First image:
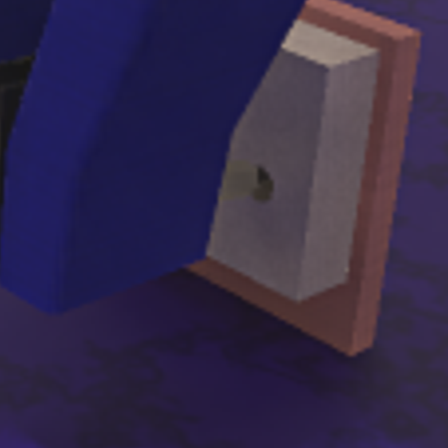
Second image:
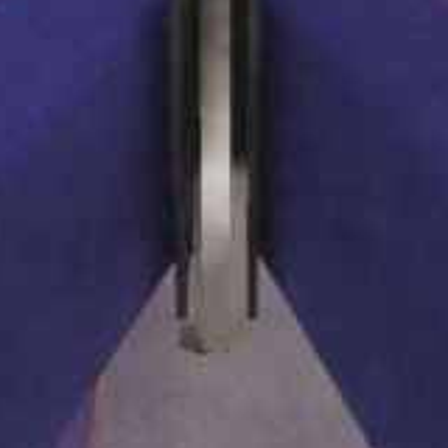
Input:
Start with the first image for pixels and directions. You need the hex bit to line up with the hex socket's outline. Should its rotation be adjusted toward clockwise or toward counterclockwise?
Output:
It should be adjusted toward clockwise.

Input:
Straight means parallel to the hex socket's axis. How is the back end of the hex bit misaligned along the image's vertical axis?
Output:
Tilted up

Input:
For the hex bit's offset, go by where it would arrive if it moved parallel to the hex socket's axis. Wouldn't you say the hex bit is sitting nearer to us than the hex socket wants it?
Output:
No

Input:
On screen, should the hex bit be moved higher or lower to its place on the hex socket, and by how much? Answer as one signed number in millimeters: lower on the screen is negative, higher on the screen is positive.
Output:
-1 mm

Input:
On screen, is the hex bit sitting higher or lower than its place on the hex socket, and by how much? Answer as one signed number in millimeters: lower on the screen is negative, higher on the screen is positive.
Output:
+1 mm
